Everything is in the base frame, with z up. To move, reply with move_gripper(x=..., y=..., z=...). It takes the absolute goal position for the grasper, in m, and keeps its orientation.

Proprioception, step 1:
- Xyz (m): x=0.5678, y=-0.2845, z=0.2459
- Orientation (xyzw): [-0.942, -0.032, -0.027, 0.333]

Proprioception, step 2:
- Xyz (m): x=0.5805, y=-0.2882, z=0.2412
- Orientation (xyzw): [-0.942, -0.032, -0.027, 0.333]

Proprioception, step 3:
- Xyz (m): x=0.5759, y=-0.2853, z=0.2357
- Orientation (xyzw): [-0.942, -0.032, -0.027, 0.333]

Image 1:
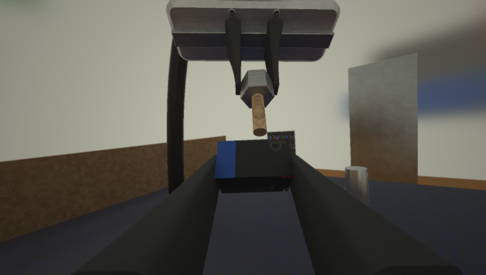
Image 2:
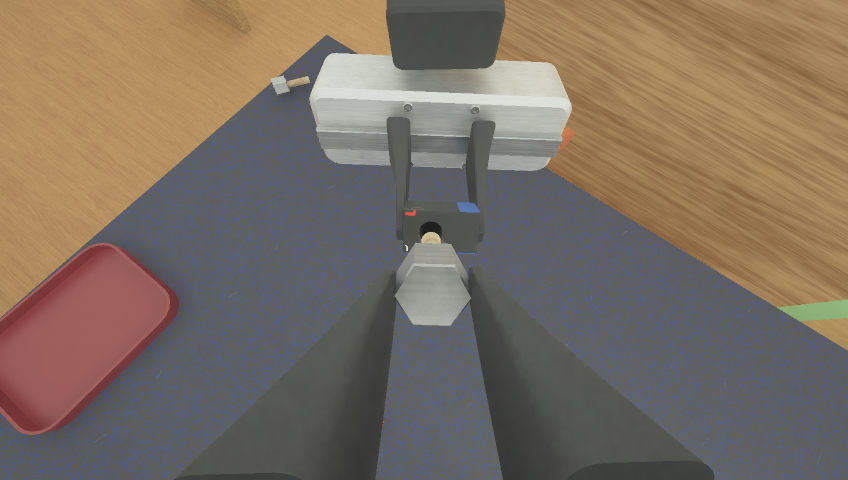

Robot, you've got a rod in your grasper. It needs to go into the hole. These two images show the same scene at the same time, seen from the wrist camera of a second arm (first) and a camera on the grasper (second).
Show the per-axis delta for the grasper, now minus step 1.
x=0.0081, y=-0.0008, z=-0.0102
